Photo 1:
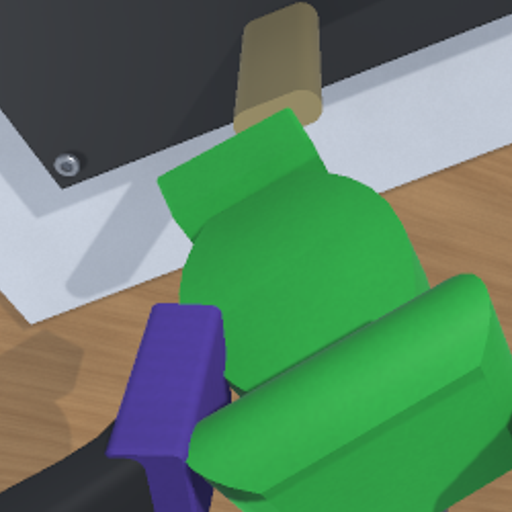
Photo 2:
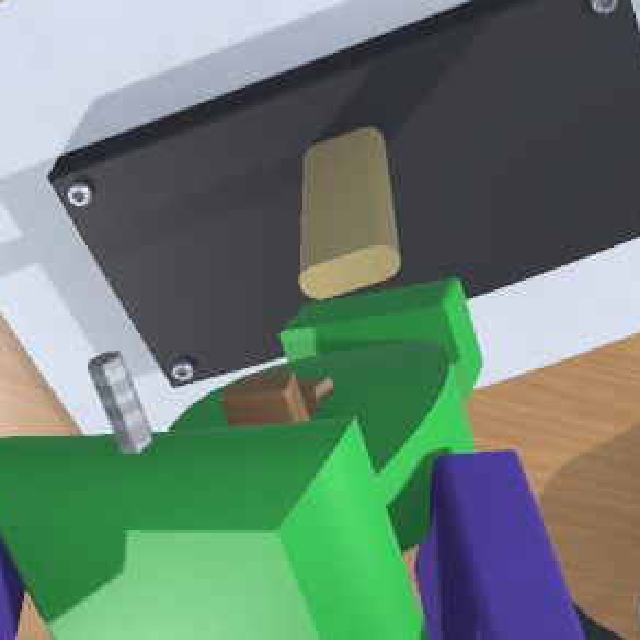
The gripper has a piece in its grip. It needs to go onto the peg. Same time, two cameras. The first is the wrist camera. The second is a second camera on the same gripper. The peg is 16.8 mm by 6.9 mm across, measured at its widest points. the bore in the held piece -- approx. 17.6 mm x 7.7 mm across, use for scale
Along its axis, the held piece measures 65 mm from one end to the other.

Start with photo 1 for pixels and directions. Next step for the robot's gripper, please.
Tilt the piece's back end 20.9 deg left and 6.8 deg towards the camera, pivoting on its leading end. Move the piece 5.5 mm right and 1.8 mm towards the camera. Then slide it straight on.
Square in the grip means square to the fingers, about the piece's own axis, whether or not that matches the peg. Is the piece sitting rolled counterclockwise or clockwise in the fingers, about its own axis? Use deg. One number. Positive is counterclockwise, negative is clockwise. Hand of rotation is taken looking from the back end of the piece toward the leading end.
20.8
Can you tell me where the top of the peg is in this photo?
(277, 117)
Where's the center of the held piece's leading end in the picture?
(241, 171)
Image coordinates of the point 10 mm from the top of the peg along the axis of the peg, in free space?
(277, 143)
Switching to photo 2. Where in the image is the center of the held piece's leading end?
(392, 335)
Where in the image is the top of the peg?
(349, 272)
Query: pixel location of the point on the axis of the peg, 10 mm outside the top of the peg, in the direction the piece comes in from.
(351, 310)
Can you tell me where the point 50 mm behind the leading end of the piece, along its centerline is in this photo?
(251, 552)
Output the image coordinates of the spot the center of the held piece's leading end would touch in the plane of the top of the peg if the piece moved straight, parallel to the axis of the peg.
(385, 267)
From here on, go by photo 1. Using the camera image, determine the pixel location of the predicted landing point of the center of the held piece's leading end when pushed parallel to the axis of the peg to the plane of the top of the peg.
(245, 122)
